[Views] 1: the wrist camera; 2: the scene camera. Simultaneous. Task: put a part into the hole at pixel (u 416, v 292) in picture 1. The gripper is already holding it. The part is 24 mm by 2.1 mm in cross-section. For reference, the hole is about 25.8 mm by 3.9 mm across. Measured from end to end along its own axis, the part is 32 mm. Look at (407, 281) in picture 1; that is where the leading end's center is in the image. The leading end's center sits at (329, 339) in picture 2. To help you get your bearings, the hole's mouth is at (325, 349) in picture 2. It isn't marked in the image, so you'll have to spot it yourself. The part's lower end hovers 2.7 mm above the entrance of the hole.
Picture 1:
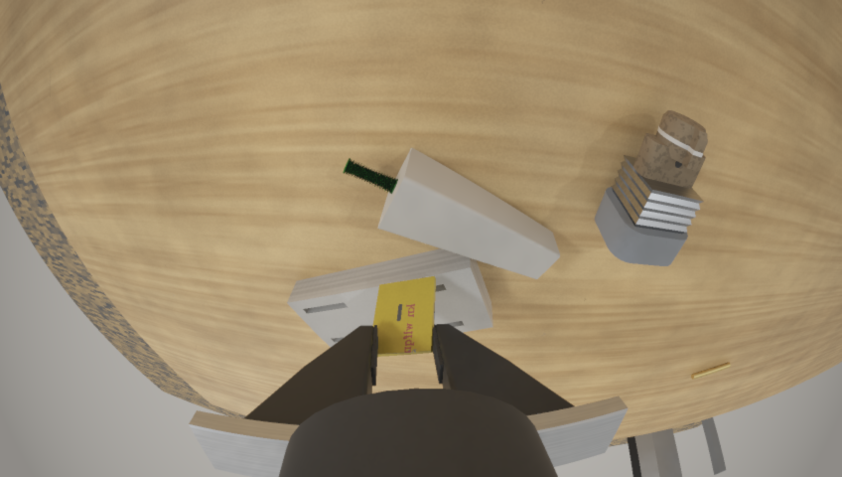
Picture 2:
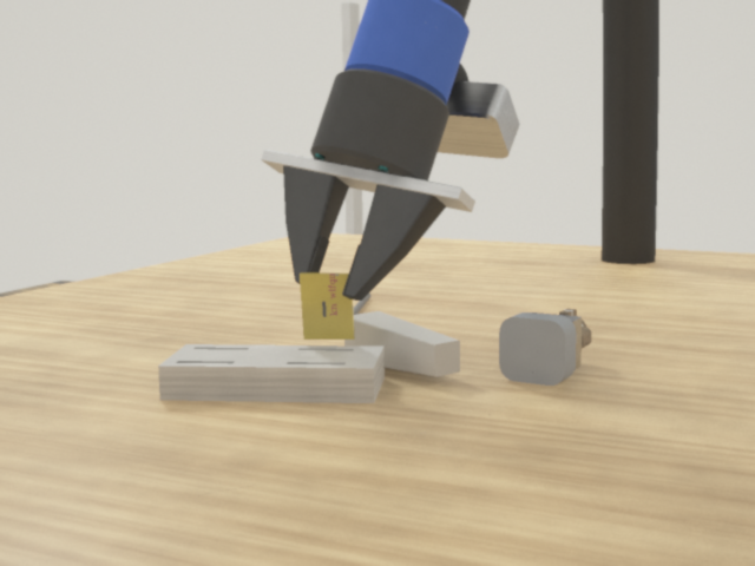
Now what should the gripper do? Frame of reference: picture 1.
Swing the part's tail end 6° towards the camera, pivoting on its leading end. Turn it 2° counterclockwise, as seen from its tail end. Move the part 5 mm right and 9 mm away from the camera. Then slide it straight in.
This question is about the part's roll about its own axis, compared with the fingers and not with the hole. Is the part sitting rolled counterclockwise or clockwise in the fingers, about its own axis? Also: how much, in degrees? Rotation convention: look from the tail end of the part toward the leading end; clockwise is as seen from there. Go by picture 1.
Counterclockwise, 22°
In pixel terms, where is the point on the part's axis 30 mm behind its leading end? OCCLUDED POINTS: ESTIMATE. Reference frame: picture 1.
(400, 349)
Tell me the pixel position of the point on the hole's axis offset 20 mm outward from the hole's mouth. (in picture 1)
(412, 330)
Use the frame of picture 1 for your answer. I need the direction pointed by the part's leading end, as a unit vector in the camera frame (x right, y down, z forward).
[0.06, -0.73, 0.68]
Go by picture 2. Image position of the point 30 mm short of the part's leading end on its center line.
(325, 277)
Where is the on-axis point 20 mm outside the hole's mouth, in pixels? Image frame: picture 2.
(324, 306)
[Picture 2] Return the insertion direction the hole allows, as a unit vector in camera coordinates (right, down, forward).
[0.01, 0.99, 0.16]
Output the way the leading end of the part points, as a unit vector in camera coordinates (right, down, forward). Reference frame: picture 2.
[0.05, 0.96, 0.27]
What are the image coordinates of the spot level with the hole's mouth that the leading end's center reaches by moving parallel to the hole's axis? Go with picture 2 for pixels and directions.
(329, 344)
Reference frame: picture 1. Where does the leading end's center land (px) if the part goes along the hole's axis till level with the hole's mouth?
(407, 276)
